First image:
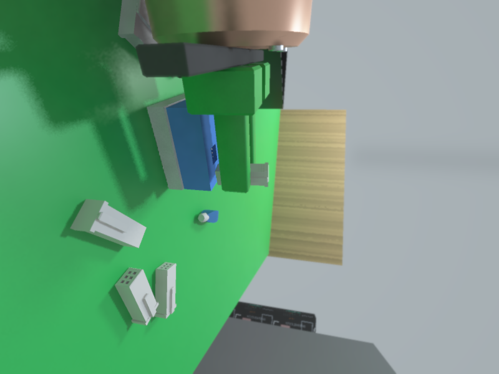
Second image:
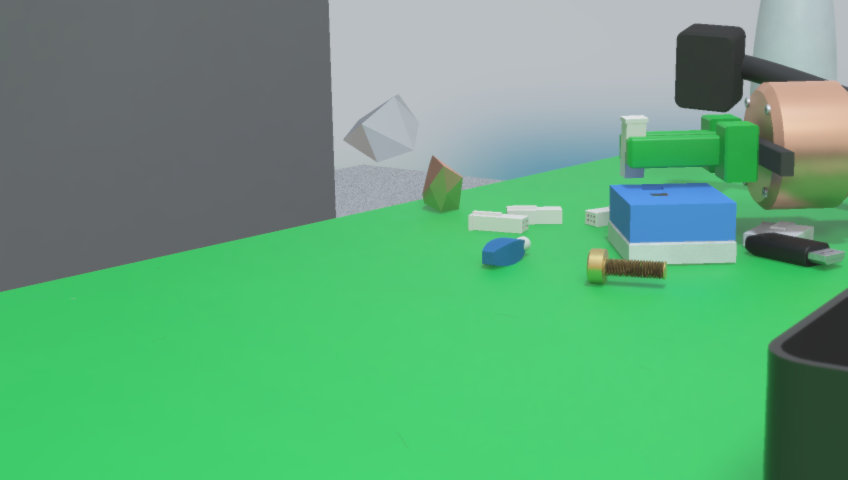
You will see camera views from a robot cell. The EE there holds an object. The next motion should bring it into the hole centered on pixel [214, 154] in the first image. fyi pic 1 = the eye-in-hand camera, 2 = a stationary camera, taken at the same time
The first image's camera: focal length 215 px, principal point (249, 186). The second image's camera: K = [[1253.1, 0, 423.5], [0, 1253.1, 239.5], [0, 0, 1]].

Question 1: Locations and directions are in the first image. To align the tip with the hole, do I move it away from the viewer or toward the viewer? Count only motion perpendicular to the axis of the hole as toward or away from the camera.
away
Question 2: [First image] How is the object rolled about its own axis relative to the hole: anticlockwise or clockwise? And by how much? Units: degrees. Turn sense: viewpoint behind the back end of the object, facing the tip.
Hard to tell from this view: somewhere between 3° clockwise and 25° anticlockwise. A closer look or another angle would help.
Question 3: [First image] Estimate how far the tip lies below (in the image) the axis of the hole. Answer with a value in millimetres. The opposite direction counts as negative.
11.7
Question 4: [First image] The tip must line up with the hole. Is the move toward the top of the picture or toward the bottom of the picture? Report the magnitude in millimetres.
up, 11.7 mm
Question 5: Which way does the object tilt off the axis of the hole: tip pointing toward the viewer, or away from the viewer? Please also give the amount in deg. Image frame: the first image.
toward, 4°
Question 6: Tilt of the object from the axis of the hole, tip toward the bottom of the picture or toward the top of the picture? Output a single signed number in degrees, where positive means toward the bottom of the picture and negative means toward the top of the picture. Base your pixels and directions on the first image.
3
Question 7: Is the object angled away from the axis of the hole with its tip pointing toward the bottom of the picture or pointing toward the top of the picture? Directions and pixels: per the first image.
down
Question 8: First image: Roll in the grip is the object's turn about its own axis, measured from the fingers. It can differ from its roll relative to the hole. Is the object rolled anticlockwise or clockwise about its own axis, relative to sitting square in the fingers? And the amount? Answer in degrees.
Hard to tell from this view: probably between 2° anticlockwise and 30° anticlockwise. I'd look again from closer, or from another side.
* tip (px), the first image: (217, 174)
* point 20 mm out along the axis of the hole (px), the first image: (246, 155)
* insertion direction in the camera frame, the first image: [-0.98, -0.07, 0.18]
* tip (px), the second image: (631, 176)
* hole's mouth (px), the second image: (652, 188)
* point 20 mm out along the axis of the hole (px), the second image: (652, 146)
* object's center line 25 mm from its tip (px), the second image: (633, 125)
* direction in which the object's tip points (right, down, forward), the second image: [0.01, 0.96, 0.29]
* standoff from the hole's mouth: 4.4 mm
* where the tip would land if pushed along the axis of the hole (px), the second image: (631, 185)
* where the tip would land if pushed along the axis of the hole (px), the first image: (210, 173)
